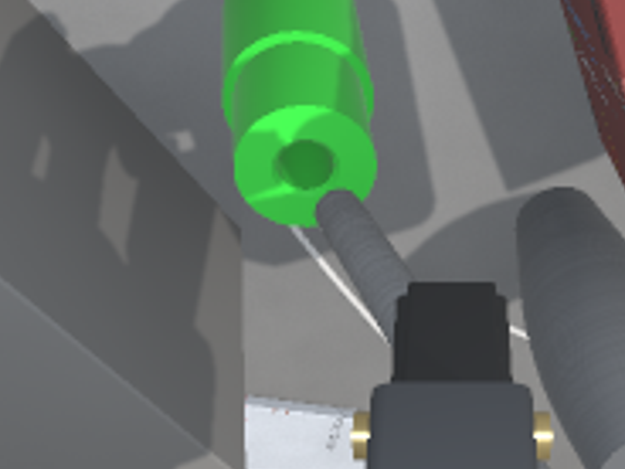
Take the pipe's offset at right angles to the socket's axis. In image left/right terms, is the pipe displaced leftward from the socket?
No
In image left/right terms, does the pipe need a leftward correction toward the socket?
Yes
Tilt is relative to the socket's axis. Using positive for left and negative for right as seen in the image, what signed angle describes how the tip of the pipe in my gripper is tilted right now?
11°
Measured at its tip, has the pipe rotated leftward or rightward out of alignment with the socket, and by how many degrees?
Leftward, 11°
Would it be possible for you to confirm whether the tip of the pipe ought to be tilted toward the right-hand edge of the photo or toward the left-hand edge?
It ought to be tilted toward the right-hand edge.
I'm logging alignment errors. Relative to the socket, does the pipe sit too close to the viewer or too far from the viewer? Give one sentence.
It sits too far from the viewer.
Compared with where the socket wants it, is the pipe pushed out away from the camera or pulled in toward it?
Pushed out
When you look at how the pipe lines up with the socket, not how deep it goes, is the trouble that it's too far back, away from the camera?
Yes
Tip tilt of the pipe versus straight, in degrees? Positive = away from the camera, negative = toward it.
+10°
